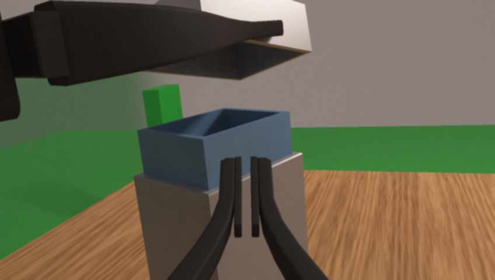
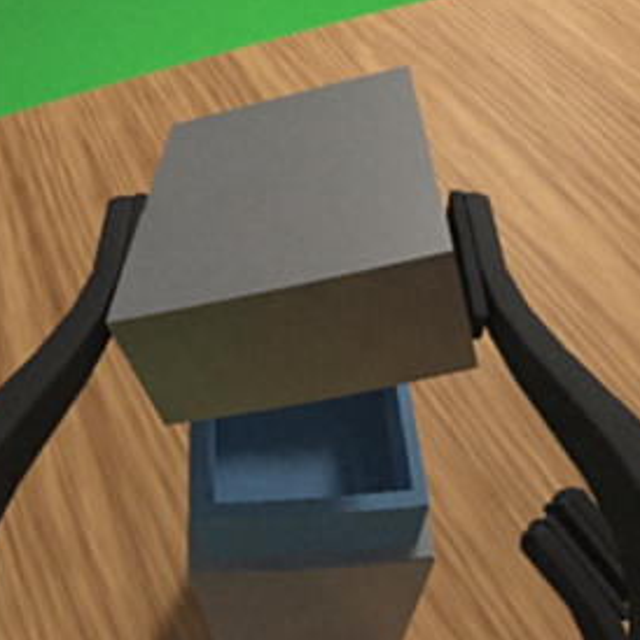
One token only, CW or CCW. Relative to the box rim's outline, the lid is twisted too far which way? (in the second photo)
CW

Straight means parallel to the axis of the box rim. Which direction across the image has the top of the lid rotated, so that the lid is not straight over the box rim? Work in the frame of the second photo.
Left

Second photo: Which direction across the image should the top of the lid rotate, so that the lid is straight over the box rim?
Right

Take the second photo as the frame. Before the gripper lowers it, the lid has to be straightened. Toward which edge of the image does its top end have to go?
Right

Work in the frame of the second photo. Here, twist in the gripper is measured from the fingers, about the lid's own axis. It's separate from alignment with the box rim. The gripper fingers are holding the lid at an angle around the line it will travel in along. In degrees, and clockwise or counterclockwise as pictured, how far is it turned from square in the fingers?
2 degrees, clockwise

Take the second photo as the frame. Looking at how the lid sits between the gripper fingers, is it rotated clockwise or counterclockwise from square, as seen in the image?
Clockwise

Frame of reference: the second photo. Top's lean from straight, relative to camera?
12° away from the camera.

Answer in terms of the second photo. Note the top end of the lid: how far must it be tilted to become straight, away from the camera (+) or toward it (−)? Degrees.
-12°

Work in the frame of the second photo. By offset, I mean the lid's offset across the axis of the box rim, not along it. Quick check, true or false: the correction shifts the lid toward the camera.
True

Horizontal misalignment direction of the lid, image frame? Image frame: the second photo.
right

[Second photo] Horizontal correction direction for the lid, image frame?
left
